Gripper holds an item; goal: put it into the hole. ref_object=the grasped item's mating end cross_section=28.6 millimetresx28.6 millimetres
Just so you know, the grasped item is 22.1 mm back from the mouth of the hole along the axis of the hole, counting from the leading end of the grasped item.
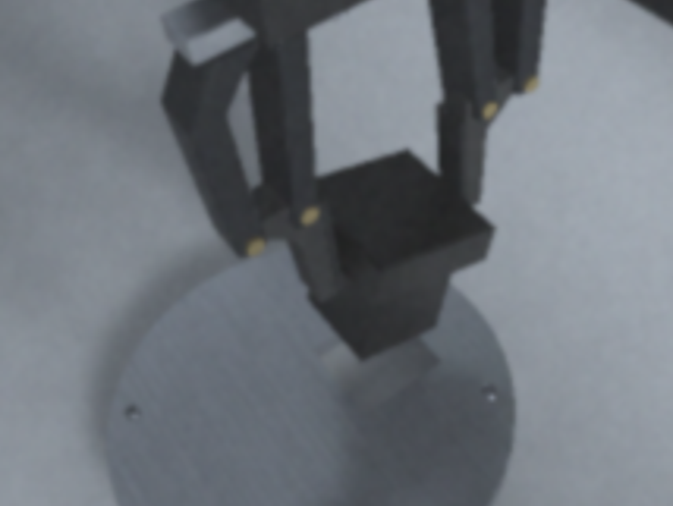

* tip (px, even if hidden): (370, 316)
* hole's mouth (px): (376, 355)
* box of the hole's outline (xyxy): [312, 301, 442, 414]
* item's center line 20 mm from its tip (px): (381, 268)
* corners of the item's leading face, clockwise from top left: (311, 303), (379, 275), (429, 329), (361, 360)
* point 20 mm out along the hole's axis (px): (371, 320)
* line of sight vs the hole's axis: 33°
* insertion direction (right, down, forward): [0.07, 0.64, 0.76]
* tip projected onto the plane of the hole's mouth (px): (376, 355)
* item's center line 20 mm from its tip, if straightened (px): (364, 276)
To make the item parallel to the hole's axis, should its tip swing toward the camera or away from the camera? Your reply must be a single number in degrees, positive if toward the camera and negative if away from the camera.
-7
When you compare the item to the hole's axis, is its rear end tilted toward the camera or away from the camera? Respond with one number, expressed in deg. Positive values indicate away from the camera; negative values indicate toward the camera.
7
